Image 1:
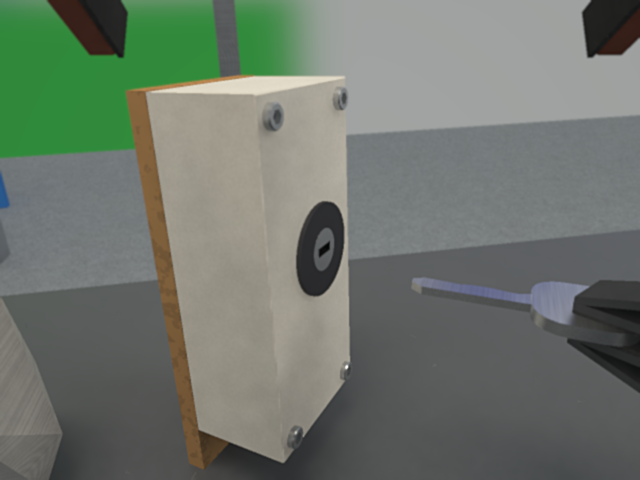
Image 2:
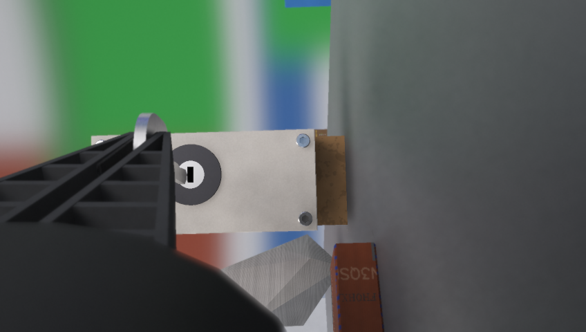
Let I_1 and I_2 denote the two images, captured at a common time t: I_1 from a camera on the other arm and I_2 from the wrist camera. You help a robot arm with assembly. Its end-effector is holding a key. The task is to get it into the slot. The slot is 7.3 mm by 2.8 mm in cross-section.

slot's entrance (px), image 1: (324, 249)
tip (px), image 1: (412, 283)
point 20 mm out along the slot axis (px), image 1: (388, 260)
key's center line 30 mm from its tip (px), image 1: (531, 302)
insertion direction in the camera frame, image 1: [-0.89, -0.14, 0.44]
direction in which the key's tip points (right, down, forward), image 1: [-0.94, -0.13, 0.32]
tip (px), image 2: (184, 176)
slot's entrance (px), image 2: (190, 174)
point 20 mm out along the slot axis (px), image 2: (177, 172)
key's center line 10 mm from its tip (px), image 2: (177, 172)
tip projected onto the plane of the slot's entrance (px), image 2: (200, 178)
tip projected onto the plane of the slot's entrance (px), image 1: (321, 266)

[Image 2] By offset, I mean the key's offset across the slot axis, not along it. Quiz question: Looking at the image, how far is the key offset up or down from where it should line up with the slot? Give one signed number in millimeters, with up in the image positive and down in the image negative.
-1.8 mm

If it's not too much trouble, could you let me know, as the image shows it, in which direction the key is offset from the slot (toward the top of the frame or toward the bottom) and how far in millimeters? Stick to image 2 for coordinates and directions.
Toward the bottom of the frame, 1.8 mm

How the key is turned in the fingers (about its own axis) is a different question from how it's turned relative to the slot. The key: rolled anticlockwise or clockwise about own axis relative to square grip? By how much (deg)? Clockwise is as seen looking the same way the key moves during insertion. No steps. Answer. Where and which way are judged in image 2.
0°

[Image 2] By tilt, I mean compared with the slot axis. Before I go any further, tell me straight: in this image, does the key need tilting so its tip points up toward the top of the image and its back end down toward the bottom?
Yes

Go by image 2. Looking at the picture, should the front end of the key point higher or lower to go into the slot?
higher
